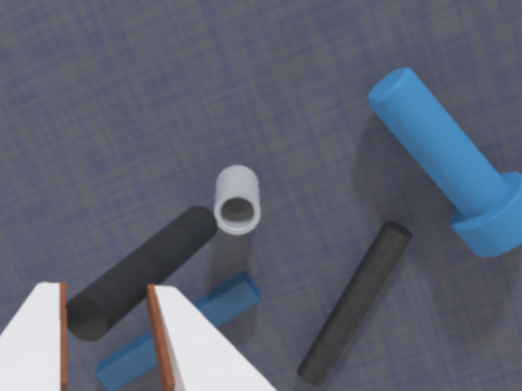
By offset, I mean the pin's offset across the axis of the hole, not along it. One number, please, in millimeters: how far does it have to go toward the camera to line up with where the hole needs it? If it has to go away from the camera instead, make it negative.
-11.3 mm

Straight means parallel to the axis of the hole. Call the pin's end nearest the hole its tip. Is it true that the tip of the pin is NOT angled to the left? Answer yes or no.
yes

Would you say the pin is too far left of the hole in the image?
Yes

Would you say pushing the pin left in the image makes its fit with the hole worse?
Yes

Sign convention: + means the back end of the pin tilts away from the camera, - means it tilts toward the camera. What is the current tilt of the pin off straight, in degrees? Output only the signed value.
-2
